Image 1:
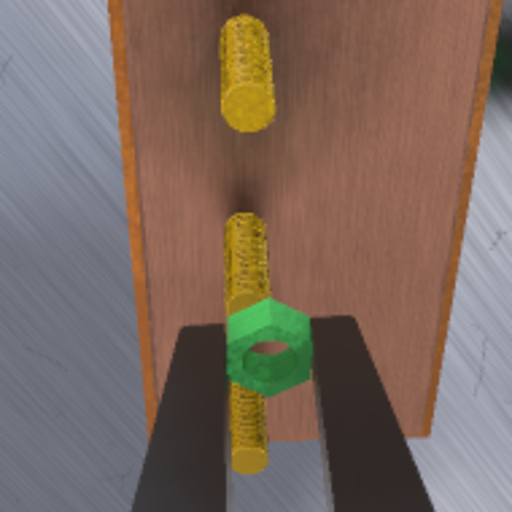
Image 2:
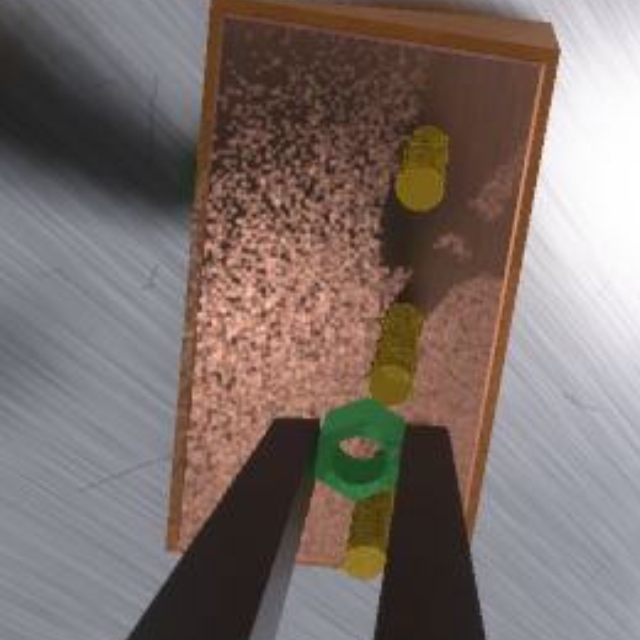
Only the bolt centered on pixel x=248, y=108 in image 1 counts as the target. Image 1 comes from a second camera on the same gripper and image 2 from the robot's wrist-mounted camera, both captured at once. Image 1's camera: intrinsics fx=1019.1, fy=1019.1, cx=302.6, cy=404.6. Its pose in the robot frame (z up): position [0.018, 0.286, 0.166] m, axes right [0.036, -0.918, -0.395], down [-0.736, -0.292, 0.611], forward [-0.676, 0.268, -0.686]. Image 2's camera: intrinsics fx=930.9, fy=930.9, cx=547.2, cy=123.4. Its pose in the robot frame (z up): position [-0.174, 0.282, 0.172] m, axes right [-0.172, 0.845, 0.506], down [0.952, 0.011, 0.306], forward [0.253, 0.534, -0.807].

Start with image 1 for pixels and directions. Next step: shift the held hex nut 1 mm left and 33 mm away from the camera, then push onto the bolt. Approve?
No. That move goes the wrong way. Move the held hex nut 1 mm left and 33 mm towards the camera. Then push it straight on.
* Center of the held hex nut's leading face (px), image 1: [268, 334]
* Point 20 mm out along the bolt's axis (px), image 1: [253, 180]
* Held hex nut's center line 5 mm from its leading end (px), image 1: [269, 354]
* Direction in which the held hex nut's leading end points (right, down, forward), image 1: [-0.07, -0.68, 0.73]
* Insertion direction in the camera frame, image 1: [-0.07, -0.68, 0.73]
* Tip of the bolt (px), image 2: [364, 563]
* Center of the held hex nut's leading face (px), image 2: [364, 435]
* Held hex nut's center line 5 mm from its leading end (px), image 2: [360, 454]
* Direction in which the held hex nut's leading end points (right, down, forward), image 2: [-0.06, -0.27, 0.96]
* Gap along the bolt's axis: 10 mm
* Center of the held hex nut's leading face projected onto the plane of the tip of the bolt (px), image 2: [371, 400]
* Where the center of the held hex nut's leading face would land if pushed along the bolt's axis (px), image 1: [265, 295]
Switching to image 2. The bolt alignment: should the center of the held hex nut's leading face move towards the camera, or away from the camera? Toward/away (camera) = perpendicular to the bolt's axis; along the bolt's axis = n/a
Away
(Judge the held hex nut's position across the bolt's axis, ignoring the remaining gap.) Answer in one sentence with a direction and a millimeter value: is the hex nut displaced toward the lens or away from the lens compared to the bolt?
It is displaced 33 mm toward the lens.
